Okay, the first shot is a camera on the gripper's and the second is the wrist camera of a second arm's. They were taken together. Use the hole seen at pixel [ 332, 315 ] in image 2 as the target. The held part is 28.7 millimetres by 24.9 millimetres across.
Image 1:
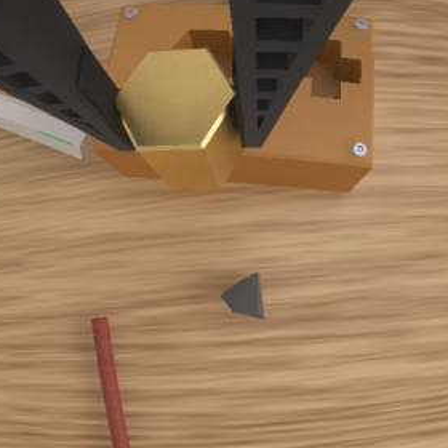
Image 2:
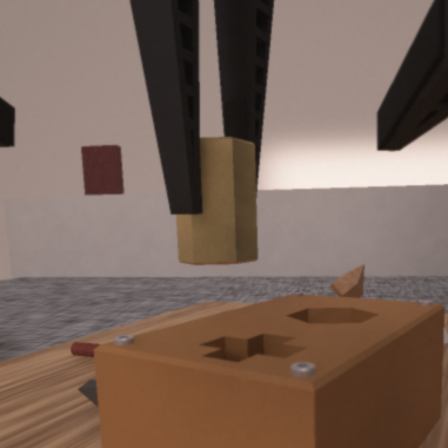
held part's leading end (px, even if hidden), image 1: (198, 151)
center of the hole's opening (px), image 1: (203, 58)
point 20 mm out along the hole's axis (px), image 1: (196, 29)
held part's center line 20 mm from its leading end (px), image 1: (188, 129)
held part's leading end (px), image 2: (218, 261)
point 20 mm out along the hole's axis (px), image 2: (332, 254)
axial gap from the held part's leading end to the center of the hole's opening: 16.9 mm
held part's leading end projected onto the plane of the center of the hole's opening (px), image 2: (220, 307)
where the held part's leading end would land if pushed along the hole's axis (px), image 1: (205, 166)
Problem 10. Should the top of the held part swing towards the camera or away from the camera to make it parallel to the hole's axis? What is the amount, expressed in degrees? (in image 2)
0 deg
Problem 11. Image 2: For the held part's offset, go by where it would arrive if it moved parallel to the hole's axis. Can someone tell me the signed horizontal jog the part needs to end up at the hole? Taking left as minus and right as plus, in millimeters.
+38.9 mm
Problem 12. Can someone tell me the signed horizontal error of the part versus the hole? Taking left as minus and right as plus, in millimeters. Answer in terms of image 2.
-38.9 mm
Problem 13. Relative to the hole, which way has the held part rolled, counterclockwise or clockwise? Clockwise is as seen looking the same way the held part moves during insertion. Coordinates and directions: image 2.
counterclockwise
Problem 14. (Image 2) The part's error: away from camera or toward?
Away from the camera.
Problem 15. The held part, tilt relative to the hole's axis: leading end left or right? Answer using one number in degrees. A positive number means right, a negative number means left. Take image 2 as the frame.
0
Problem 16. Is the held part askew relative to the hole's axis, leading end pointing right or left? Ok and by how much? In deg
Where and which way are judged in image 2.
0 deg
